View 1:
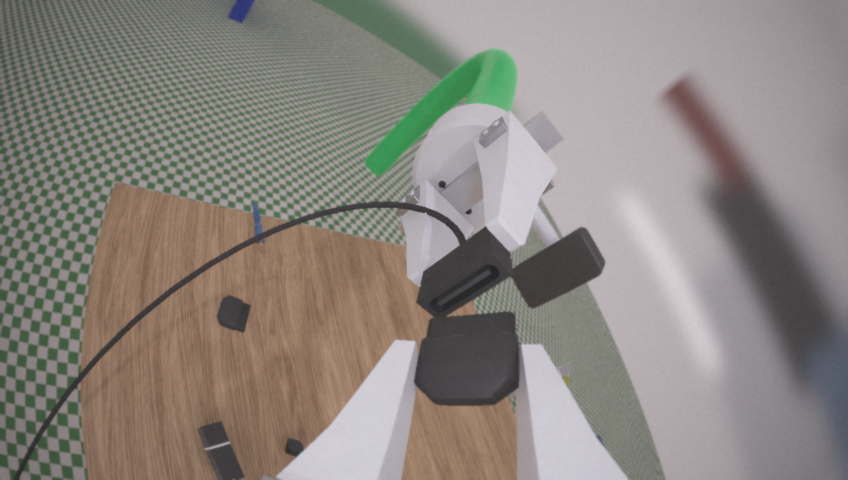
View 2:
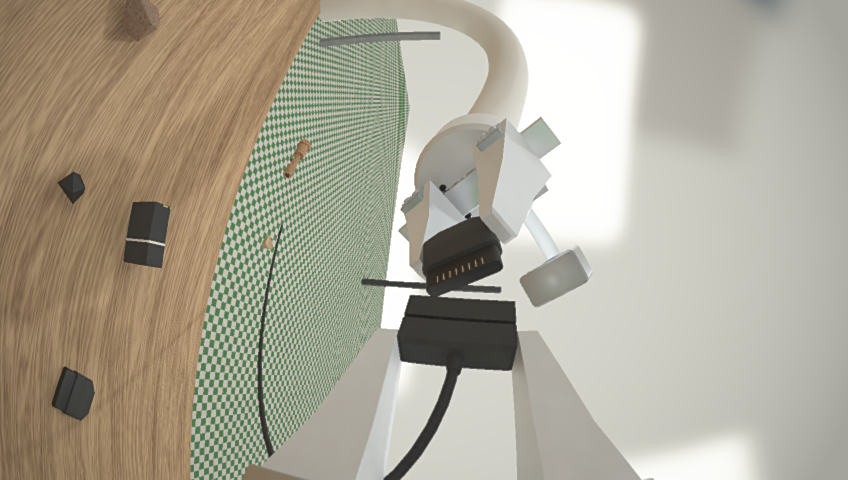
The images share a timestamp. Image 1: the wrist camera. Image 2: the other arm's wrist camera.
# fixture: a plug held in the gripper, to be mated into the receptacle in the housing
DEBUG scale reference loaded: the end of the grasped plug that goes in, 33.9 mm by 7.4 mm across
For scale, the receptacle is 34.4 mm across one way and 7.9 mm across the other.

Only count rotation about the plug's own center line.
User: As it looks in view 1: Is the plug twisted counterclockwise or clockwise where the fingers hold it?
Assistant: counterclockwise

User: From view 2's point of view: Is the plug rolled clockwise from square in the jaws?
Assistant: yes

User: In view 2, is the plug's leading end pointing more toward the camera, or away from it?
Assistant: toward
